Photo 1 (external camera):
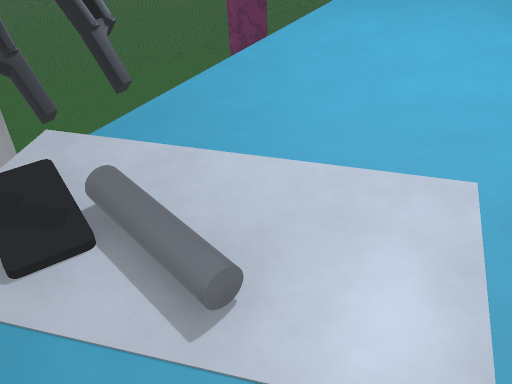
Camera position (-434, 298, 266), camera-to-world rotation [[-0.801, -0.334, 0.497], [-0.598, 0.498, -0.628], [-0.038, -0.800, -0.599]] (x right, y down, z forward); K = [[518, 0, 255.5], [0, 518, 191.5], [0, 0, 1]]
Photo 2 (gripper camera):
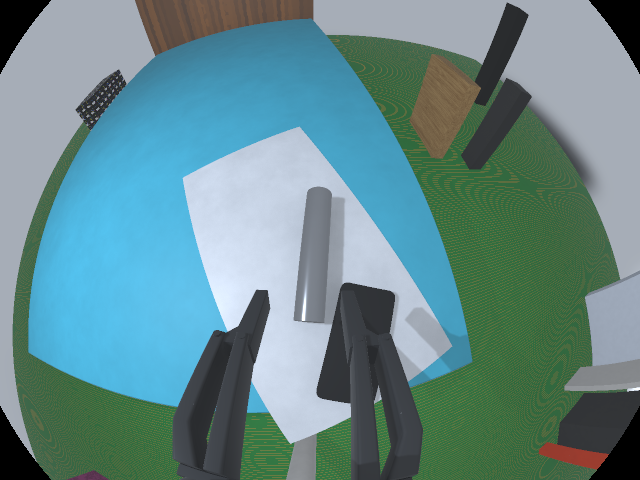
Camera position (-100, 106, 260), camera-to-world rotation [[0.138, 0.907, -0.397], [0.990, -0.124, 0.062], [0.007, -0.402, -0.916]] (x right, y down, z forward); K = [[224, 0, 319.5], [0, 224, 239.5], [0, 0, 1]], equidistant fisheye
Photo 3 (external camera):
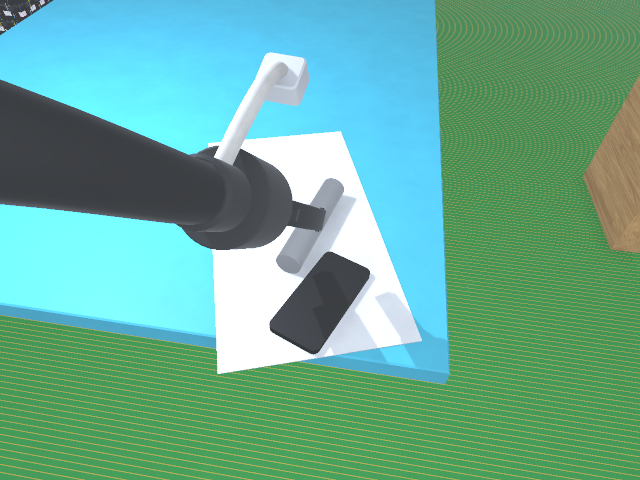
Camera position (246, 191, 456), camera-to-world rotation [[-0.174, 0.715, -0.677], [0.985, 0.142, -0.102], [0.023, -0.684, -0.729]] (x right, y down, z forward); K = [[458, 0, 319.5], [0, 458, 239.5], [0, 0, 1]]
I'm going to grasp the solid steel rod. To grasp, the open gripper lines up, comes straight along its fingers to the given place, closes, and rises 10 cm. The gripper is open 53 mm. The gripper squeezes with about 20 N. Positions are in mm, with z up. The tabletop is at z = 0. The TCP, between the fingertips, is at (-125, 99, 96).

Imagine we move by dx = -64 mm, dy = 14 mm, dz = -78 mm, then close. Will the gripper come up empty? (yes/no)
no
